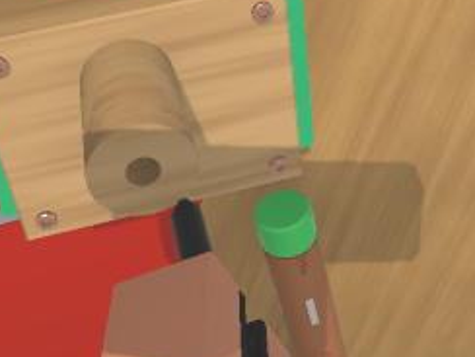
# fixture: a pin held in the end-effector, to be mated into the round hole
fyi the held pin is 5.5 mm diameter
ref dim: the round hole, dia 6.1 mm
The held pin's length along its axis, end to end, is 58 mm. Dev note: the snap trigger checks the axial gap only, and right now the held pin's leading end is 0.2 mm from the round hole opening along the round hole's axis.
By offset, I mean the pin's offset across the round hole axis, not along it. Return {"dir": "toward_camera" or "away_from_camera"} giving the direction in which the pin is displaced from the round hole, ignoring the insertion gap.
{"dir": "away_from_camera"}

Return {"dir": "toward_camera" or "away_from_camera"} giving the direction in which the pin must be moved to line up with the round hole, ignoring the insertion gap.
{"dir": "toward_camera"}
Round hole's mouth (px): (143,171)
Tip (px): (183,203)
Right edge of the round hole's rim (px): (160,167)
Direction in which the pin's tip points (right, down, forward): [-0.21, -0.46, 0.86]
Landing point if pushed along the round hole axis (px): (183,202)
